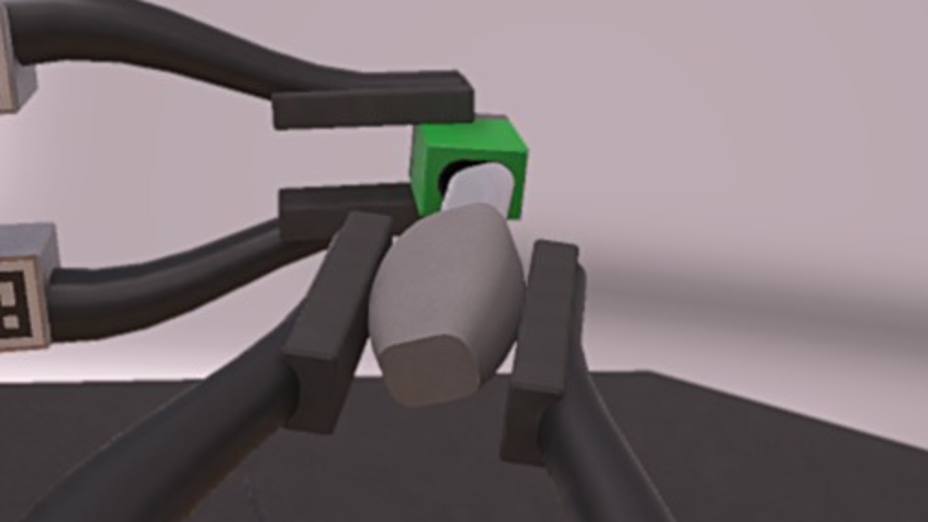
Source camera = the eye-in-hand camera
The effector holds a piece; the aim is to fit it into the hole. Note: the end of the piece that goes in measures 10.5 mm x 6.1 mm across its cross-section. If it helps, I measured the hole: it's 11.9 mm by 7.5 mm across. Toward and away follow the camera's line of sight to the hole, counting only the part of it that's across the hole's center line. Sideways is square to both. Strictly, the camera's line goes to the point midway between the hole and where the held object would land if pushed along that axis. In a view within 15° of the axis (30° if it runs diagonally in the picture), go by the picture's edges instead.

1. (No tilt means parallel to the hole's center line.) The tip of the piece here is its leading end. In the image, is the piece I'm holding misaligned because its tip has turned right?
Yes
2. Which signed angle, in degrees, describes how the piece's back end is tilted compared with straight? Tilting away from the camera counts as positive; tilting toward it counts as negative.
+2°
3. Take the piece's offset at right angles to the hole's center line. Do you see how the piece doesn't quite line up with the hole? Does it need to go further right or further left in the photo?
It needs to go further left.
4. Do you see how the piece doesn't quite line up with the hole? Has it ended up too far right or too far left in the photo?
It's ended up too far right.
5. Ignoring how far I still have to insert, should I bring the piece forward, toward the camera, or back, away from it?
I should bring it back.
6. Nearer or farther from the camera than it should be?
nearer
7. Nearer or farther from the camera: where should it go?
farther
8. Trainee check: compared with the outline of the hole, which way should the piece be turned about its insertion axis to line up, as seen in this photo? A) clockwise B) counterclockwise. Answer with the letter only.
A
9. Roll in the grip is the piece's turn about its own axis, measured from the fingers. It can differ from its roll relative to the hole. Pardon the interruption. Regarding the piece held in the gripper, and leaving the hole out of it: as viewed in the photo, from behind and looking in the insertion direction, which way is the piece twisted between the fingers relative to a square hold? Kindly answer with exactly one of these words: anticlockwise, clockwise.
anticlockwise
